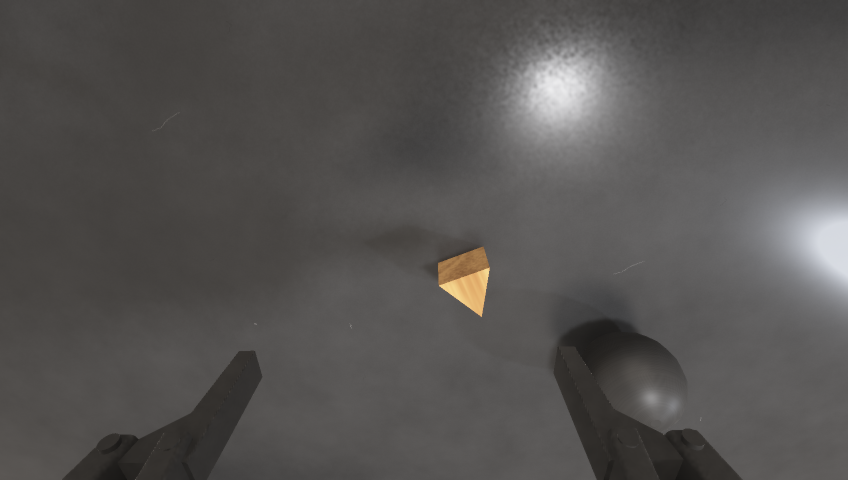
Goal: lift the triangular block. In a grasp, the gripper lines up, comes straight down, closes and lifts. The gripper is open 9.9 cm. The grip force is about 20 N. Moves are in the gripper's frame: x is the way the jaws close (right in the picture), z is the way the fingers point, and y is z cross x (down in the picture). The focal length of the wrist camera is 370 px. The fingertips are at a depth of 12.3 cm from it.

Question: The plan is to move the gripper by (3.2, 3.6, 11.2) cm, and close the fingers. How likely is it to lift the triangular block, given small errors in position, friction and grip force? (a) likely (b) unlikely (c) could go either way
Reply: c

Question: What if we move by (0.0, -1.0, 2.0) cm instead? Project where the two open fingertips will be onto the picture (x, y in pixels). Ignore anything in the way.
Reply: (275, 305) and (541, 300)

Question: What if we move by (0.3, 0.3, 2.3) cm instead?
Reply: (291, 327) and (543, 323)

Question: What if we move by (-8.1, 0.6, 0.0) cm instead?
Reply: (32, 379) and (314, 376)

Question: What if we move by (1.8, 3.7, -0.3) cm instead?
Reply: (326, 446) and (596, 444)

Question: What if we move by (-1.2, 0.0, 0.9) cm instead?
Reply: (236, 347) and (513, 343)

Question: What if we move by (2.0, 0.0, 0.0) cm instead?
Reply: (319, 363) and (618, 359)

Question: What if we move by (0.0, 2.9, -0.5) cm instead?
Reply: (271, 435) and (549, 432)
